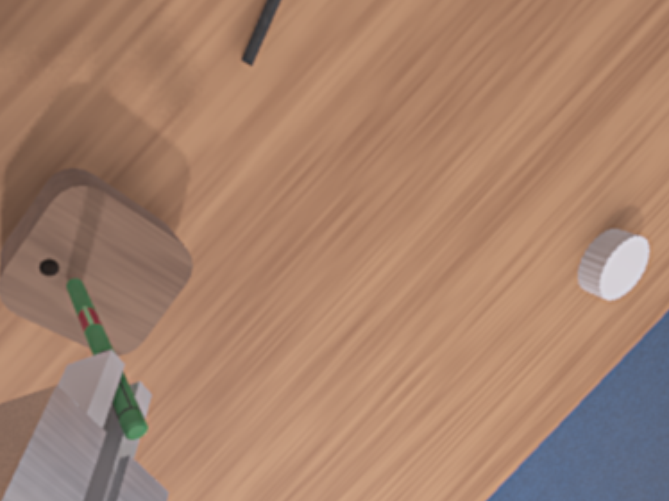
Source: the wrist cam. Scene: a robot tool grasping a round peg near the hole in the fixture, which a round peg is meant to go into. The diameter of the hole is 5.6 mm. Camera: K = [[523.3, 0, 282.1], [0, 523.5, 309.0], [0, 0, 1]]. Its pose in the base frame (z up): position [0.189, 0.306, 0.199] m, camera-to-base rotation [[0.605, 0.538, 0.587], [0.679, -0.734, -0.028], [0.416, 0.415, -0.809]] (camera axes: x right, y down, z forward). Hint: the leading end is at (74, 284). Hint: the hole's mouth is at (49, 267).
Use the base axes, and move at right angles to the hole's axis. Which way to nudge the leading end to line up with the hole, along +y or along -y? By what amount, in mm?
-y, 0.4 mm

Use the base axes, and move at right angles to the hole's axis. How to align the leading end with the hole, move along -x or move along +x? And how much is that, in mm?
-x, 8.4 mm

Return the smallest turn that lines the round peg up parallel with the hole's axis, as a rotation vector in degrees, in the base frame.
[-1, -8, 0]

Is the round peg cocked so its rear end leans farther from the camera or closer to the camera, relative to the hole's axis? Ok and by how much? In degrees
farther, 6°

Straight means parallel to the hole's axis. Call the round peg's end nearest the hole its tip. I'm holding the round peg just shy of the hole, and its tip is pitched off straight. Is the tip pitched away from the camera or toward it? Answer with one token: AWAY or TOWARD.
TOWARD

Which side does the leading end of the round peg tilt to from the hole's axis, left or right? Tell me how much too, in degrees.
left, 4°

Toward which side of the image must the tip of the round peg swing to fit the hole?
Right

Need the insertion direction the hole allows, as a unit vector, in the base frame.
[0.00, 0.00, -1.00]

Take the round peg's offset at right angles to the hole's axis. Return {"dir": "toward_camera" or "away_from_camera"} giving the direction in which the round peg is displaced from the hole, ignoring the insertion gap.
{"dir": "away_from_camera"}

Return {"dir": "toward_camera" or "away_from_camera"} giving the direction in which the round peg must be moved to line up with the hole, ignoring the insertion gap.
{"dir": "toward_camera"}

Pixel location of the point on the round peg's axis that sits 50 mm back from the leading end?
(116, 383)

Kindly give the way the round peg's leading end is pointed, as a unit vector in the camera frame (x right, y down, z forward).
[-0.48, -0.50, 0.72]

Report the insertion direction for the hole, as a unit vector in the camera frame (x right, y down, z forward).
[-0.42, -0.42, 0.81]

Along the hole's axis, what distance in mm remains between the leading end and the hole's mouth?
1.6 mm

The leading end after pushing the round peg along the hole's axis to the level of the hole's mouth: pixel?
(74, 282)

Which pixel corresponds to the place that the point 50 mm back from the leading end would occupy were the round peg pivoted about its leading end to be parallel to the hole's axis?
(95, 368)
